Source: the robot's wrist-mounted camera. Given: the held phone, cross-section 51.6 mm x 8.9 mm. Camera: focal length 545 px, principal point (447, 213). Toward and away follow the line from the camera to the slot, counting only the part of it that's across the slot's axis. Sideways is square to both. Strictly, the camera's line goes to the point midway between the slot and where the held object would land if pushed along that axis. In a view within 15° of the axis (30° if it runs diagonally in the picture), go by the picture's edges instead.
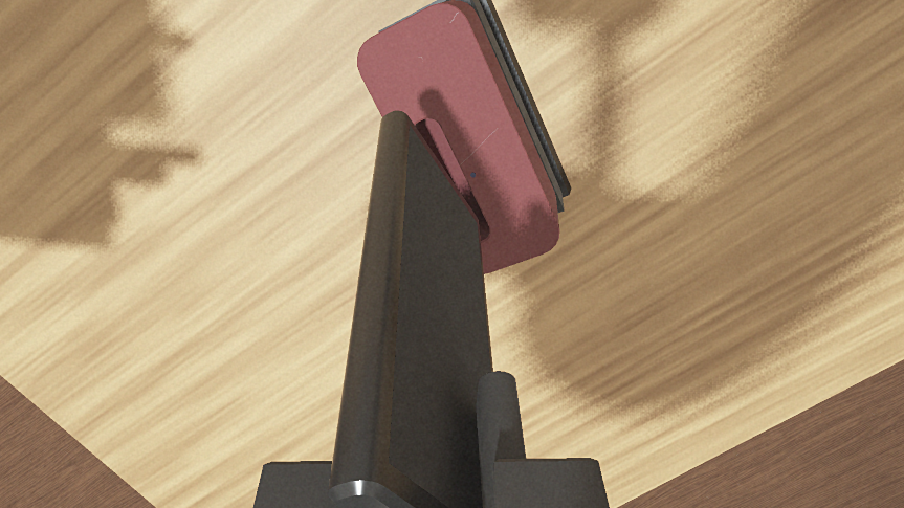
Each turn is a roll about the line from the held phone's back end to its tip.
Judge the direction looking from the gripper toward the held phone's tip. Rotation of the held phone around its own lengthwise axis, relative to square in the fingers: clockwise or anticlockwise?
Anticlockwise
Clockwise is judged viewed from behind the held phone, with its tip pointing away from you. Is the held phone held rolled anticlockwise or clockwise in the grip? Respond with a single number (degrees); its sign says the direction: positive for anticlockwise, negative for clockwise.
30
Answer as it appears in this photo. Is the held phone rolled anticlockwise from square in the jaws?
Yes
